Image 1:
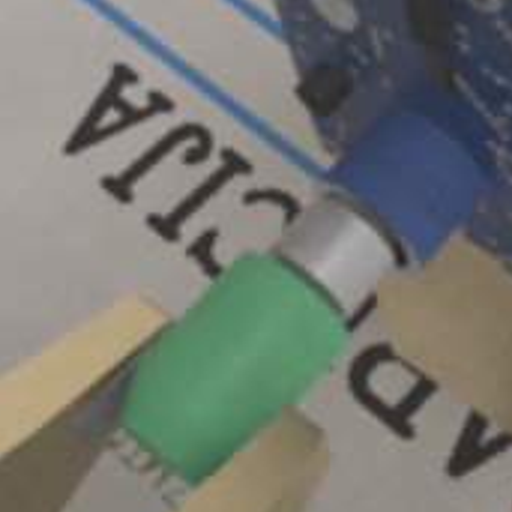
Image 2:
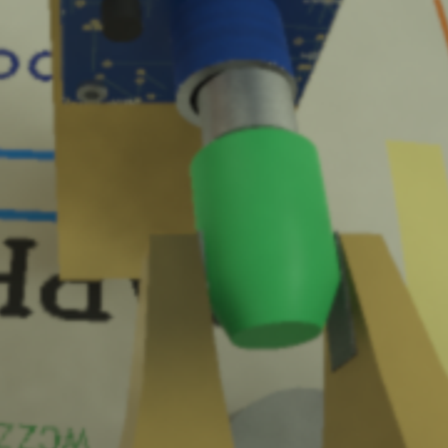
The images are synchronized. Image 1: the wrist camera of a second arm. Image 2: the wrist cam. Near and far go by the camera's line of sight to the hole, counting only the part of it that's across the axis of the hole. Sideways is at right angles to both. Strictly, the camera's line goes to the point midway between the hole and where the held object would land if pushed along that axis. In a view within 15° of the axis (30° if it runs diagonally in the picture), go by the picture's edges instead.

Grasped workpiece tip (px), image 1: [363, 221]
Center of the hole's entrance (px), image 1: [366, 230]
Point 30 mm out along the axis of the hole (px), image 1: [215, 399]
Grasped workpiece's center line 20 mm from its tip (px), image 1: [264, 332]
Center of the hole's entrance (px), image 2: [236, 97]
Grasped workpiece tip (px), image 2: [242, 86]
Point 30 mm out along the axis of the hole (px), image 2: [261, 275]
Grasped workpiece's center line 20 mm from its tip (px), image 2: [260, 201]
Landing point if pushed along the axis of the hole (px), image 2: [242, 85]
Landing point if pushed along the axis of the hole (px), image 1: [364, 220]
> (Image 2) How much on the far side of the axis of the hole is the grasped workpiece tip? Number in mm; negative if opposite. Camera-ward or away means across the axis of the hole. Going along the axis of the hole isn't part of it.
-3.0
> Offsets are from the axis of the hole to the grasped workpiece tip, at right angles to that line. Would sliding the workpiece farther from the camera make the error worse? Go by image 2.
No
